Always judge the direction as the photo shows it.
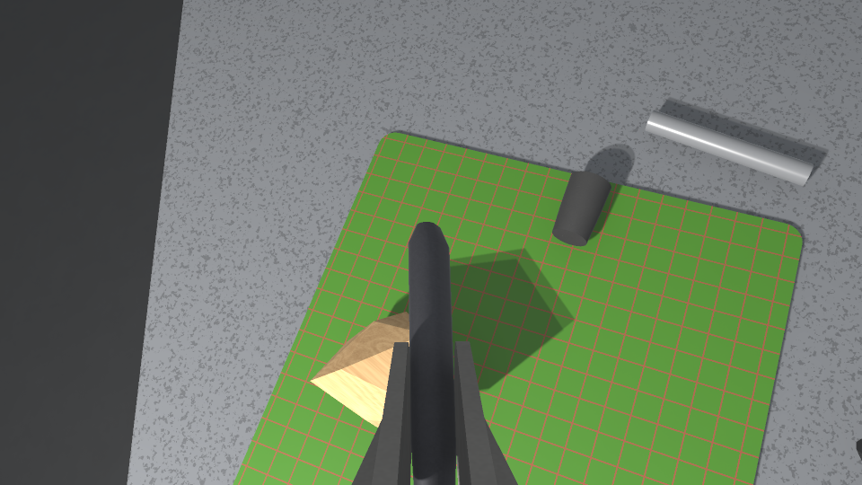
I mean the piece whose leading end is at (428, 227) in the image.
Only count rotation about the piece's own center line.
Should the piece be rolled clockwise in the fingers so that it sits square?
yes
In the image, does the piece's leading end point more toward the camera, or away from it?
away
